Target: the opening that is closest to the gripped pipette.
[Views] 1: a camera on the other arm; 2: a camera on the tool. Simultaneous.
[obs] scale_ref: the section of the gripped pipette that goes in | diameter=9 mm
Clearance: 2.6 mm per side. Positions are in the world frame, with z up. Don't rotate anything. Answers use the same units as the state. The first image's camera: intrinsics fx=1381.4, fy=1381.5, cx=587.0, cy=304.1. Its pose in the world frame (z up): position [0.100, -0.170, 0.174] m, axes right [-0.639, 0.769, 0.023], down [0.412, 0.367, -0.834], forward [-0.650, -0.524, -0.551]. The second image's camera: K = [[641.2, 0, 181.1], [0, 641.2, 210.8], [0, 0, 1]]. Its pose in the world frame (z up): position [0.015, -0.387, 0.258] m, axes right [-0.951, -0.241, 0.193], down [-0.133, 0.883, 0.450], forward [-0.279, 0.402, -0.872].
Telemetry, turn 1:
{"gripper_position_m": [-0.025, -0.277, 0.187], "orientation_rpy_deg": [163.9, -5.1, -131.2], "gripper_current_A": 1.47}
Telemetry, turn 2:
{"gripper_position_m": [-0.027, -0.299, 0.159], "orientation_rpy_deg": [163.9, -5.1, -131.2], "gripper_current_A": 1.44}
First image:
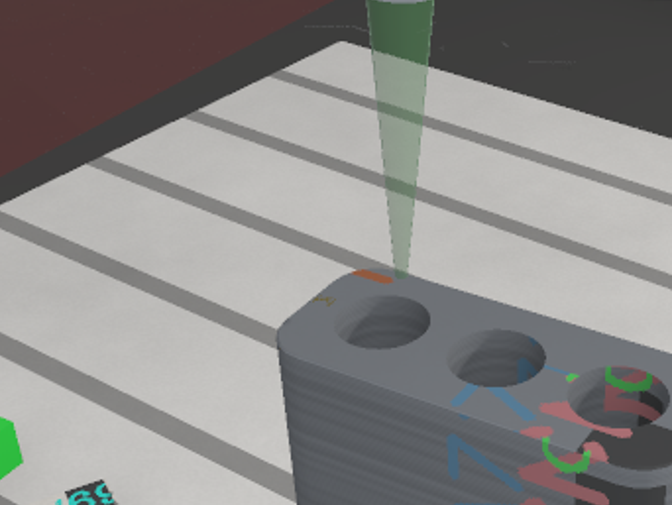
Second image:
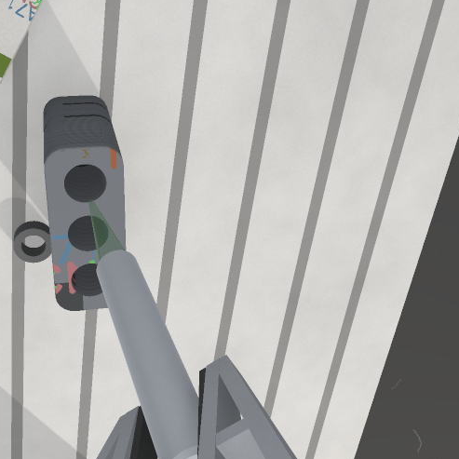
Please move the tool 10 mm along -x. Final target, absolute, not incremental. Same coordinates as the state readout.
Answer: [-0.037, -0.299, 0.159]
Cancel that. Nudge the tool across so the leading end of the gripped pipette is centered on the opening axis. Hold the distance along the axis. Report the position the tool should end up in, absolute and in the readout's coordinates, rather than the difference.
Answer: [-0.025, -0.302, 0.159]
